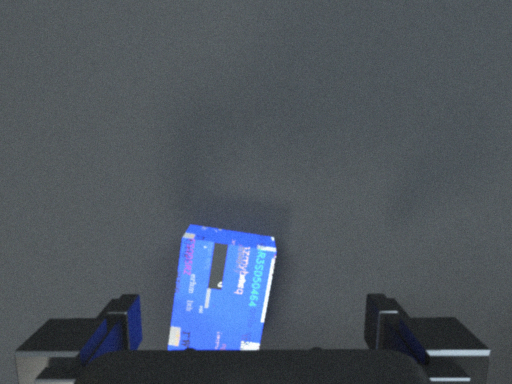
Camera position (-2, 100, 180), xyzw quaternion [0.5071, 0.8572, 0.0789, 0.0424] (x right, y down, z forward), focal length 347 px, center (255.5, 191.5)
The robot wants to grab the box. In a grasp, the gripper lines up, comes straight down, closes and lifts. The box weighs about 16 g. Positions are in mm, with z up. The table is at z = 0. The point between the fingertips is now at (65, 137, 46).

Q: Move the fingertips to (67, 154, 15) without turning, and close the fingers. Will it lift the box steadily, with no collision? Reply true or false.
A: false

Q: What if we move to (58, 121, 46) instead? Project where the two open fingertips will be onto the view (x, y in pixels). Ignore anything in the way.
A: (113, 286) and (340, 286)

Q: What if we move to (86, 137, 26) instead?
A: (135, 330) and (328, 329)

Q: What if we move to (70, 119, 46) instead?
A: (97, 307) and (322, 307)

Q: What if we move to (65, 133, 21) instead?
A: (151, 286) and (342, 286)

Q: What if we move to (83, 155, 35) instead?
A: (167, 353) and (369, 352)
